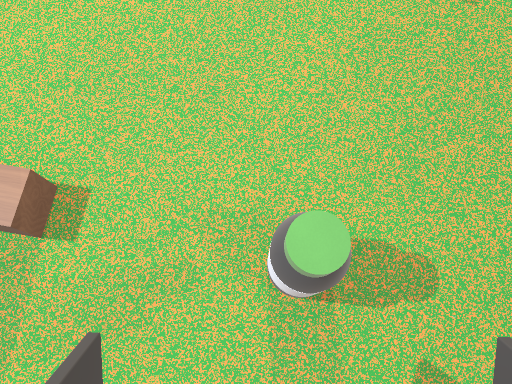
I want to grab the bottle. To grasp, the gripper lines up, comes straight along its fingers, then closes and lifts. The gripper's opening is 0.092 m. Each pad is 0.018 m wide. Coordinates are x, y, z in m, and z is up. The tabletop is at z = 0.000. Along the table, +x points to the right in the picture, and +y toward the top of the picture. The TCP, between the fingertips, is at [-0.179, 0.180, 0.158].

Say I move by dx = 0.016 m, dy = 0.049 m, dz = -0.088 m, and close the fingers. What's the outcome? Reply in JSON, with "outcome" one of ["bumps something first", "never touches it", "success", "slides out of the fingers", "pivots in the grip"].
{"outcome": "success"}

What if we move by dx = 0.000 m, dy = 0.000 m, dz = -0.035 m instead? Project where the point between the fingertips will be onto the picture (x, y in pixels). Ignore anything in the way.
[286, 356]

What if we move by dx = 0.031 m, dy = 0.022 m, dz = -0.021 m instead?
[393, 281]

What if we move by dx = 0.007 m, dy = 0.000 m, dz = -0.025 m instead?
[312, 359]

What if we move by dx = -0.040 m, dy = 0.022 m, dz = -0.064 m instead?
[178, 290]
